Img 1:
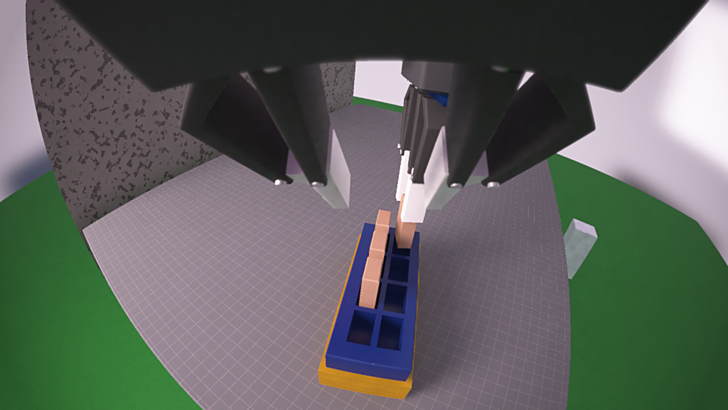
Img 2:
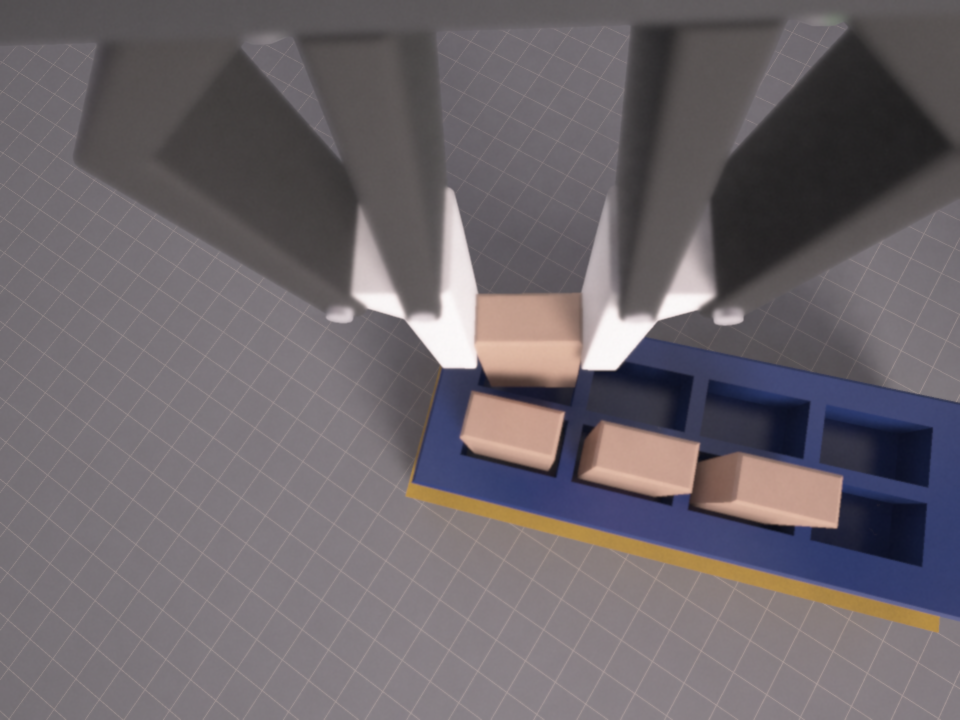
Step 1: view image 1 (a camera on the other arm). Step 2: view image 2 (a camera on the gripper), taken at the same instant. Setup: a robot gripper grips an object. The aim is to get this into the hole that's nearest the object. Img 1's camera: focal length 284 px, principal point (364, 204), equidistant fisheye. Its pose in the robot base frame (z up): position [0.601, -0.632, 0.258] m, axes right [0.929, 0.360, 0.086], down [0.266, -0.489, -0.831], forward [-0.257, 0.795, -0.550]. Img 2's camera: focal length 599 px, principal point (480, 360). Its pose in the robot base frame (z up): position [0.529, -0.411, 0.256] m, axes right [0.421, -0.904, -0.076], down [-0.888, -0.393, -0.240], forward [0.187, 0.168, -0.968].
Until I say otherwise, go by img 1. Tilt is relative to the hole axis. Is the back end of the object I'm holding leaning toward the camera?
No.

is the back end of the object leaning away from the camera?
yes

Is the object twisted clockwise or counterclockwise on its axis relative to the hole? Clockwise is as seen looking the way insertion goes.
Counterclockwise

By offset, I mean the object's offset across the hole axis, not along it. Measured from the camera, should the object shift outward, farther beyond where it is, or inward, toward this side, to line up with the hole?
Outward

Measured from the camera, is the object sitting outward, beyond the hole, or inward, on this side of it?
Inward

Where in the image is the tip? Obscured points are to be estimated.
(402, 240)

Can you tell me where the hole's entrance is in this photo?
(401, 245)

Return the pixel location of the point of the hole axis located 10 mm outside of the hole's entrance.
(403, 238)

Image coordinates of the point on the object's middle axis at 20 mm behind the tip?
(405, 225)

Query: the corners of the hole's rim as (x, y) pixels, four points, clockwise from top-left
(394, 234), (411, 237), (409, 256), (391, 253)

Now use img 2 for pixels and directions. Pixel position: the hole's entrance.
(530, 368)

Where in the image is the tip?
(533, 366)

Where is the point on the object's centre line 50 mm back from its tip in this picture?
(528, 319)

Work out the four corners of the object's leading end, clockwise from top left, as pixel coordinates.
(495, 349), (571, 349), (571, 384), (494, 384)

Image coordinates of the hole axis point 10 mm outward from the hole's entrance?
(530, 361)

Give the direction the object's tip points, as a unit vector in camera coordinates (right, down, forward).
[0.11, 0.25, 0.96]

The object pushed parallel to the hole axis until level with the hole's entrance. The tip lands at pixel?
(532, 371)

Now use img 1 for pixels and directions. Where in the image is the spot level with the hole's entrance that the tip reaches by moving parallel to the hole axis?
(401, 245)
